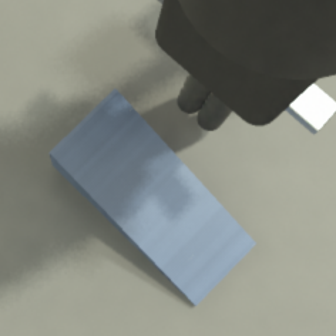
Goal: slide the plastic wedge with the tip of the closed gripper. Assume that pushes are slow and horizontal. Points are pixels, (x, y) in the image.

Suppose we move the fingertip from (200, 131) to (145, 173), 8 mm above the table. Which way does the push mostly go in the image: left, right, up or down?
left

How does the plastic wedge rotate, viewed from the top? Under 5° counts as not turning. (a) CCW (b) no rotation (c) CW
b
